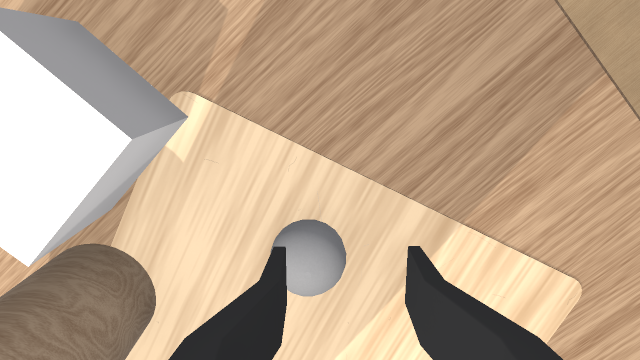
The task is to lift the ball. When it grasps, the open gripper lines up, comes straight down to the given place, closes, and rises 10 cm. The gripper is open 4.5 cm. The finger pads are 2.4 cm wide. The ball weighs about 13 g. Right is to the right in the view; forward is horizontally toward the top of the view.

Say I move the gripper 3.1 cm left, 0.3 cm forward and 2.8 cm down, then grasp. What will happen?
A finger hits the ball on the way in.

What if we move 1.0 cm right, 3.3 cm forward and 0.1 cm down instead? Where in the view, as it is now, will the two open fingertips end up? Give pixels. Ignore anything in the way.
[313, 189] and [439, 189]

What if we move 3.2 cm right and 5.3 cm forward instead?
[376, 134] and [507, 134]

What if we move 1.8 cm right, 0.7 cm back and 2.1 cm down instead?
[333, 266] and [438, 266]

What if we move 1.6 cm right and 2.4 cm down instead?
[328, 248] and [432, 248]

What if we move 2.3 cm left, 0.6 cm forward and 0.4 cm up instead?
[221, 267] and [345, 266]

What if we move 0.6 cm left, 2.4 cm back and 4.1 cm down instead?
[281, 280] and [374, 279]
